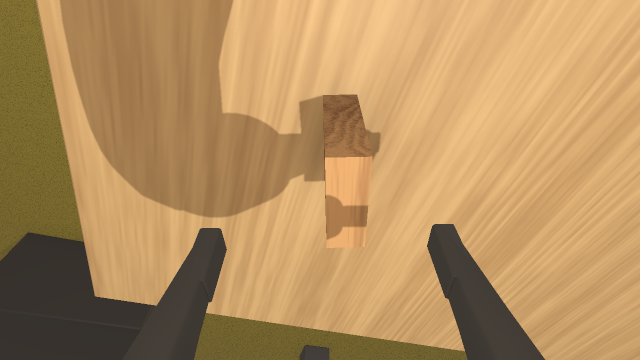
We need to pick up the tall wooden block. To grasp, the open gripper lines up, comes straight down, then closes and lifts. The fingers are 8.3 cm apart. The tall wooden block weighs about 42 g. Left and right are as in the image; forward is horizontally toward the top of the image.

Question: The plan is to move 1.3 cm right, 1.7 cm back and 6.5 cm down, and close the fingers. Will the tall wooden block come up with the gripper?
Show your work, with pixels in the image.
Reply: Open fingertips: [275, 177] and [415, 174]
Their height above the table: 2.2 cm
Way in: clear.
The fingers overlap it by 4.4 cm from their tips.
Width at the pads: 1.9 cm
Once gripped, the pads press on it head-on.
Weight: about 42 g
Center of mass: [342, 166], 1.4 cm horizontally from the middle of where it's gripped
The pads can hold that.
Answer: Yes

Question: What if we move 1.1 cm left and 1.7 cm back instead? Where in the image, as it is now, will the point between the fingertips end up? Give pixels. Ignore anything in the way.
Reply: [300, 263]

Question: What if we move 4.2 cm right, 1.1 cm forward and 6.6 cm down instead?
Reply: [401, 133]

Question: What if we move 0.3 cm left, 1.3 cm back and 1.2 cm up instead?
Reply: [319, 282]

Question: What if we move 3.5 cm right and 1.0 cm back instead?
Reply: [409, 252]
